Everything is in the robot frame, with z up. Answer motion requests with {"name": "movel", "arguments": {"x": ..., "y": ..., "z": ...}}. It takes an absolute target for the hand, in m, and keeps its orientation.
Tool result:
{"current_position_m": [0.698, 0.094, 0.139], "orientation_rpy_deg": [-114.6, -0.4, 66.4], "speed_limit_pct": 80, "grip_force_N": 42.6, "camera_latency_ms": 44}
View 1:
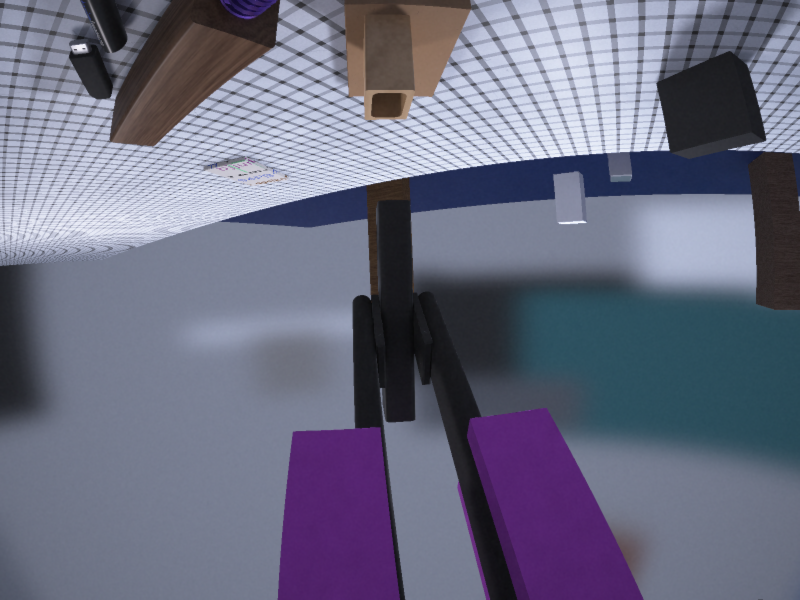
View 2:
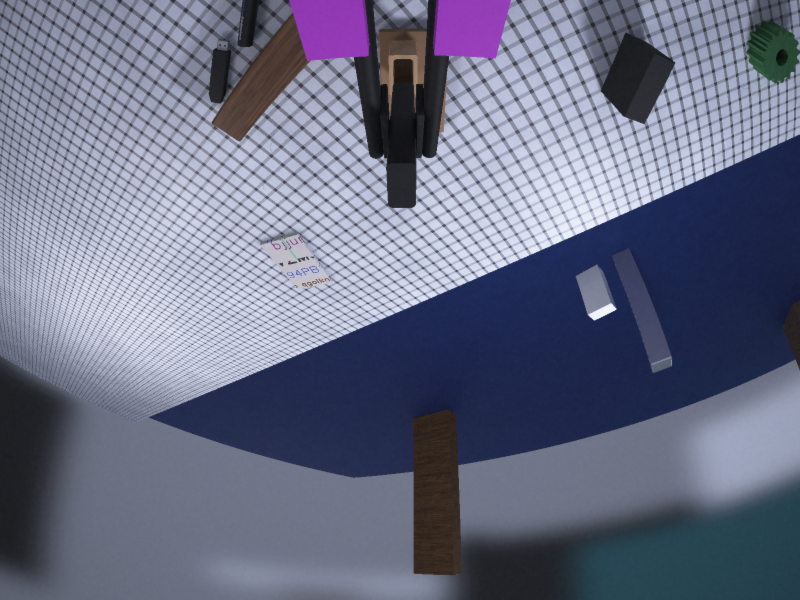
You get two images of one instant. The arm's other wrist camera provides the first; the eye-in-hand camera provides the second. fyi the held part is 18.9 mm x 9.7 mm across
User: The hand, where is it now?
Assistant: [0.698, 0.094, 0.139]
